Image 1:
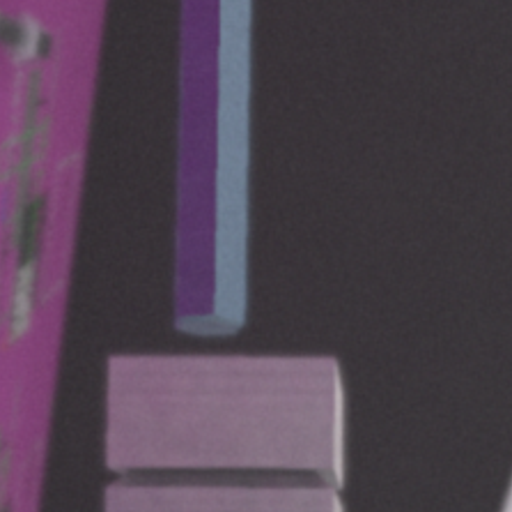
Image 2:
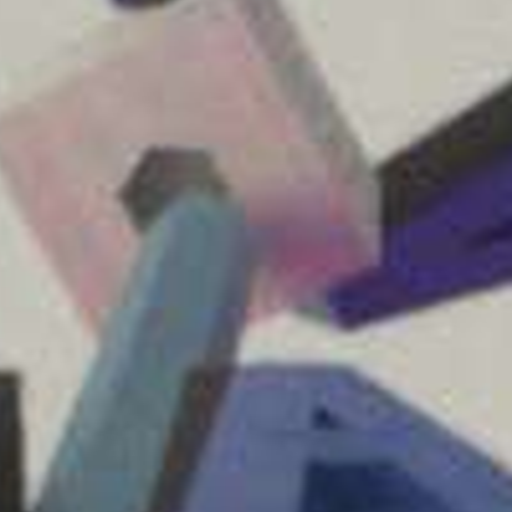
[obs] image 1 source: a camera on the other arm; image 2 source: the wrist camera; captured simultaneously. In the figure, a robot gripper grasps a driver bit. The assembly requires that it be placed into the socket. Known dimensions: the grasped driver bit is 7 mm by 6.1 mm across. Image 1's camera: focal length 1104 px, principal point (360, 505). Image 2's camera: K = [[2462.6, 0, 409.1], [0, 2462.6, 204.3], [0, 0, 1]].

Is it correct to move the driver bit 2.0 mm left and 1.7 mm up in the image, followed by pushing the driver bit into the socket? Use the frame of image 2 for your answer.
No. Turn the driver bit 13 degrees counterclockwise, as seen from its tail end. Then make that move, and guide it straight in.
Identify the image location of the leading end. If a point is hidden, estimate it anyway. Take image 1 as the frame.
(209, 328)
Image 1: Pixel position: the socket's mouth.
(235, 378)
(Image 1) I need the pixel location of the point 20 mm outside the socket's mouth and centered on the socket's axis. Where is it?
(239, 170)
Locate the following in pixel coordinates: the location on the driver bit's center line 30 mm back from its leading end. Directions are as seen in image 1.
(214, 18)
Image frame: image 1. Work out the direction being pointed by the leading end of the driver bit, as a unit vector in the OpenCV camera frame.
[-0.01, 1.00, -0.09]
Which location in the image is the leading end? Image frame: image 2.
(204, 240)
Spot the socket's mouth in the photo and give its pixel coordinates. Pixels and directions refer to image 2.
(176, 197)
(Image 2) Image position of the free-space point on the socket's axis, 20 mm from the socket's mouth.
(145, 278)
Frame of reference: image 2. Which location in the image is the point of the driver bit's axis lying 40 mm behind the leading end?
(138, 451)
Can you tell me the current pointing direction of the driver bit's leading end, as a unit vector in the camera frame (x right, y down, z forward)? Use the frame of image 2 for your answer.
[-0.01, -0.22, 0.97]
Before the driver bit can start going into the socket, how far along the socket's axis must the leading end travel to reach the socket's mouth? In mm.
4.5 mm
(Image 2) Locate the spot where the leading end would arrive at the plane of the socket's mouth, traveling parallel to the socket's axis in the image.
(209, 223)
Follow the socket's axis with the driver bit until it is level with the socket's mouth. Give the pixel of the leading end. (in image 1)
(208, 376)
